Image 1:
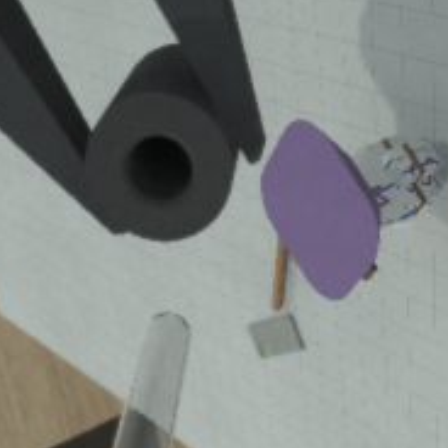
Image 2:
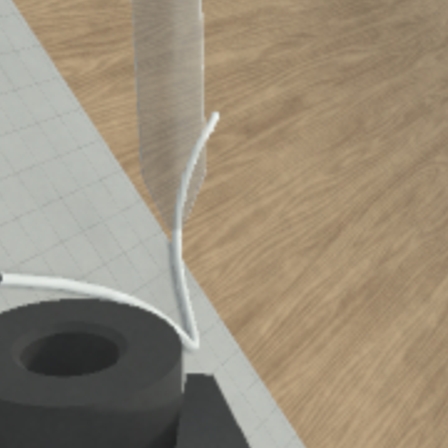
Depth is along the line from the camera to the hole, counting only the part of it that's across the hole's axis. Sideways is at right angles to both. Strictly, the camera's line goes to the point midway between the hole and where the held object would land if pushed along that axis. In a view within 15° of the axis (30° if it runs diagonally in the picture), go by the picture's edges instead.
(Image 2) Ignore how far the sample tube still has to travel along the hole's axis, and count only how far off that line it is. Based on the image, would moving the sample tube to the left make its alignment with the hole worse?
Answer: No

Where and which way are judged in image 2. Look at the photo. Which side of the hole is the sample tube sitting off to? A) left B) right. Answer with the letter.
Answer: B

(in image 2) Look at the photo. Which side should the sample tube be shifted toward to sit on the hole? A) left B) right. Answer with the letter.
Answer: A

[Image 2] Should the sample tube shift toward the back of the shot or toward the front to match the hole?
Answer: Toward the front

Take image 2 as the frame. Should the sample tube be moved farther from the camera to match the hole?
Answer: No
